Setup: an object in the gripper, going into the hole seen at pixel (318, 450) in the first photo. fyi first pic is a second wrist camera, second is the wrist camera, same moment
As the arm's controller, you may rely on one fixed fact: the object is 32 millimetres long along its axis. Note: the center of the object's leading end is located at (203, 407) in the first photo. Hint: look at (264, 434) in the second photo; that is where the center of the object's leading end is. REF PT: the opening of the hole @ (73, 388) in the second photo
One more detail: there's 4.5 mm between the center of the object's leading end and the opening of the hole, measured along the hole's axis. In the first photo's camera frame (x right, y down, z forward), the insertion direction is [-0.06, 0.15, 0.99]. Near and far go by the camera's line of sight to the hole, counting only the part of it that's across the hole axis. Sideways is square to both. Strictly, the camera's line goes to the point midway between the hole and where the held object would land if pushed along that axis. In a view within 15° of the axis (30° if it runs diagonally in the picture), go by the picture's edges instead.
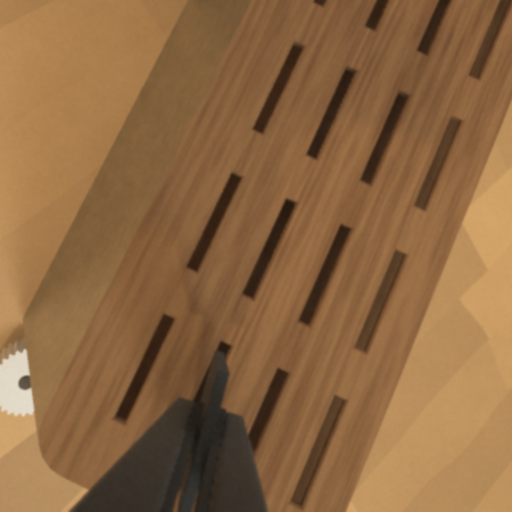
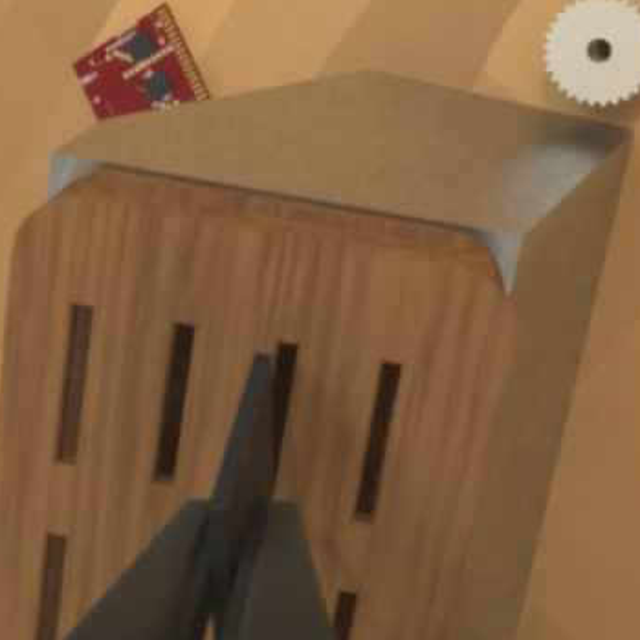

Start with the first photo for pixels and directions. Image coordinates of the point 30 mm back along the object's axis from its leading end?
(203, 443)
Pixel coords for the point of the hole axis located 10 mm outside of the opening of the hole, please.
(327, 465)
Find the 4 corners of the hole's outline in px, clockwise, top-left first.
(335, 394), (346, 400), (301, 507), (290, 502)
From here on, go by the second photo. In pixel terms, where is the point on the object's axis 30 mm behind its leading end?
(225, 596)
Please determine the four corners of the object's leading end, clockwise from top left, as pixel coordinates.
(255, 352), (271, 352), (274, 512), (258, 511)
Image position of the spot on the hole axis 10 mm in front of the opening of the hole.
(48, 424)
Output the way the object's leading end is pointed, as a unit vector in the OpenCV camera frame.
[0.09, -0.24, 0.97]
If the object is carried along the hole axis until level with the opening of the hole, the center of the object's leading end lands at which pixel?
(269, 417)
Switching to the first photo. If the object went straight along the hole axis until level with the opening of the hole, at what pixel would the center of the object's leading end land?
(204, 402)
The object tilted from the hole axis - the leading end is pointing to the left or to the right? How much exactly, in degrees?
left, 1 degree
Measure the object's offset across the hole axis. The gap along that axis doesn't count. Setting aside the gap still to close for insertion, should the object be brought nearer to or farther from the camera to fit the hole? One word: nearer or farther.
farther
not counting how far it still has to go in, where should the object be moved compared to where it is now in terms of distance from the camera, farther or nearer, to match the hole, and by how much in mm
farther, 17.5 mm
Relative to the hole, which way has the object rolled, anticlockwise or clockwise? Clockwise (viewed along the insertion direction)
anticlockwise
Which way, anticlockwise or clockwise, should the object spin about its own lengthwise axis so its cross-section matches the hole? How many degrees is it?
clockwise, 9 degrees
